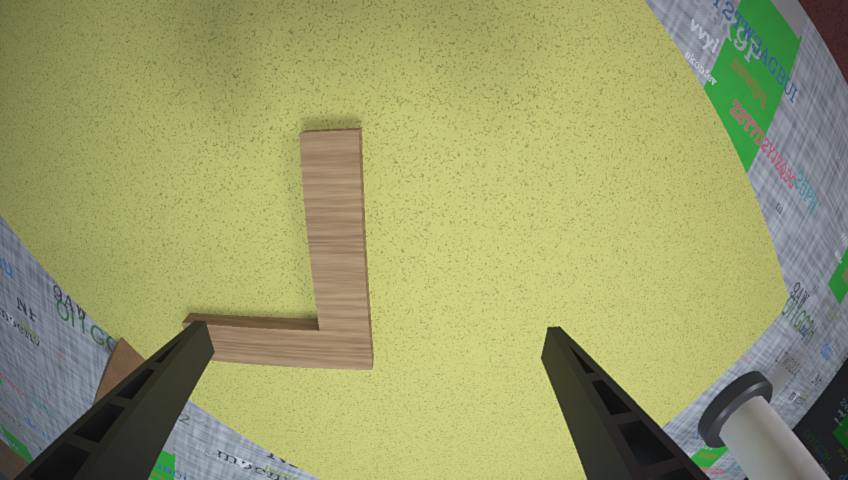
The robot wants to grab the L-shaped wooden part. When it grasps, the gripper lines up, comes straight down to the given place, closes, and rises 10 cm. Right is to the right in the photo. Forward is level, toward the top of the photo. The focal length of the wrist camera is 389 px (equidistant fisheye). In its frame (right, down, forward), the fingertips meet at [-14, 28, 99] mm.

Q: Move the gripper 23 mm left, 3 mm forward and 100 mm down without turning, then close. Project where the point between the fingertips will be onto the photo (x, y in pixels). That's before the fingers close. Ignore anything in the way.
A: [342, 217]

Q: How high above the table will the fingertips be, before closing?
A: 7 mm

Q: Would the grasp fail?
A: No
